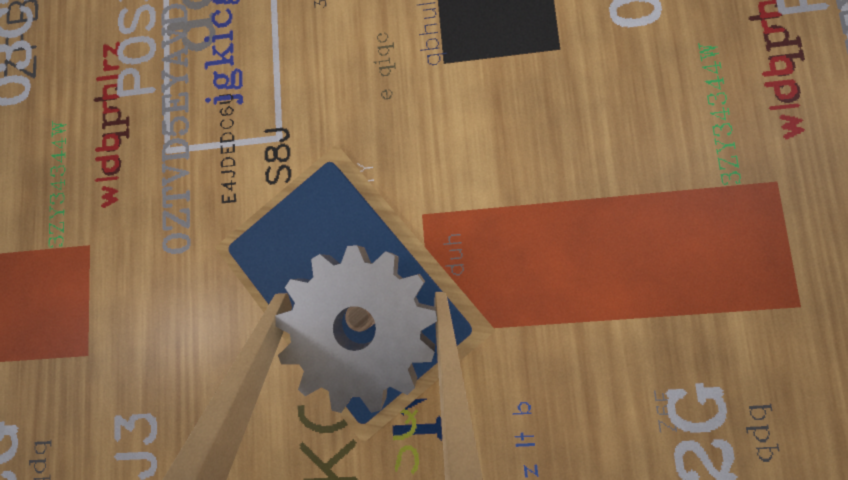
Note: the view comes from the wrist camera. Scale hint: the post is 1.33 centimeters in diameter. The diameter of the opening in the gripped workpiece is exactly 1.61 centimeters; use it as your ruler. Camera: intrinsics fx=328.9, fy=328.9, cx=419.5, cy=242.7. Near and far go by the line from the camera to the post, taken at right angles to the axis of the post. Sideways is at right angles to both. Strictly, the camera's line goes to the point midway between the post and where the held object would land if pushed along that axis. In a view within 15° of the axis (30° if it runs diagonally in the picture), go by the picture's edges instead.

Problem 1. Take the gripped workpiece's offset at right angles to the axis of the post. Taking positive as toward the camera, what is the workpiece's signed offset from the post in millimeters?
+6 mm
